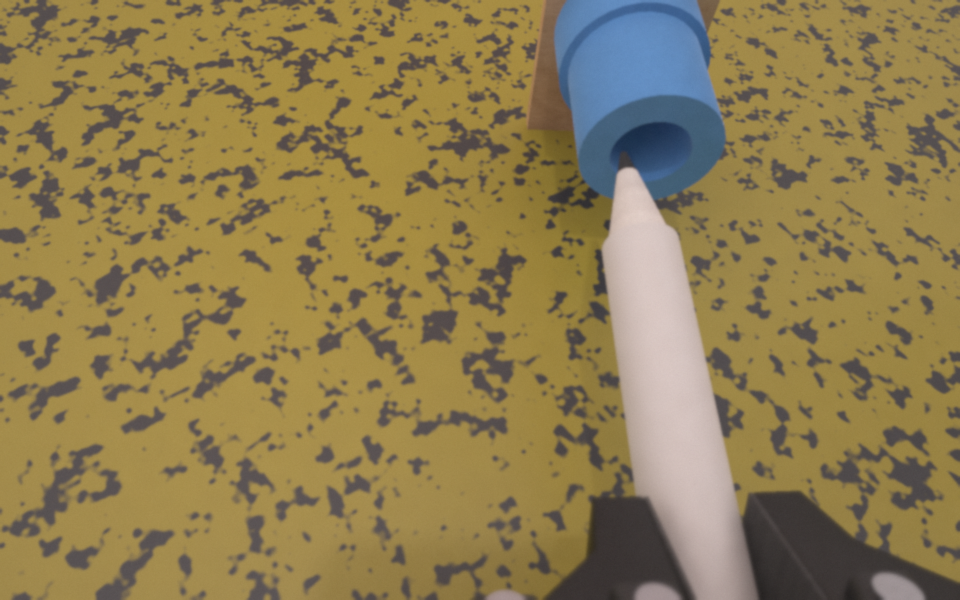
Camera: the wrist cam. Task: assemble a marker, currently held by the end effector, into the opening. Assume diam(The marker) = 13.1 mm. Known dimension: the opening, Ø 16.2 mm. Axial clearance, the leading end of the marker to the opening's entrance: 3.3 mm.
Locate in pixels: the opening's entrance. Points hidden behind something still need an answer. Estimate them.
(650, 153)
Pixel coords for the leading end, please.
(623, 153)
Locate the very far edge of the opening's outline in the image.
(655, 180)
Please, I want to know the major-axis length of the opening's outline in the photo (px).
85
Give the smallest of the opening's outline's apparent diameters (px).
57
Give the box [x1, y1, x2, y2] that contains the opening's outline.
[609, 121, 692, 181]
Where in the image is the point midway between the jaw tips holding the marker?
(688, 546)
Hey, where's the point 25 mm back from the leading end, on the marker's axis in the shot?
(642, 258)
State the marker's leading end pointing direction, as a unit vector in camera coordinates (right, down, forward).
[-0.01, -0.85, 0.53]
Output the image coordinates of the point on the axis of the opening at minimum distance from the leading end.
(653, 165)
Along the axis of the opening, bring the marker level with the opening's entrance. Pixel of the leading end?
(621, 141)
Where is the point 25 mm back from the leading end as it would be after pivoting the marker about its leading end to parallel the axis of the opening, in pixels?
(642, 258)
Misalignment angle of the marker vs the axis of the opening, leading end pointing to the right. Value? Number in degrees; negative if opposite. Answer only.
0
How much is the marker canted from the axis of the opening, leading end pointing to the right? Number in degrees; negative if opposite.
0
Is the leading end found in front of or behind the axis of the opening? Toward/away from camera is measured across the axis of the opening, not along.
in front
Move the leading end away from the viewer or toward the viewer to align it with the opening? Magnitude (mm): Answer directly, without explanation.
5.1 mm away
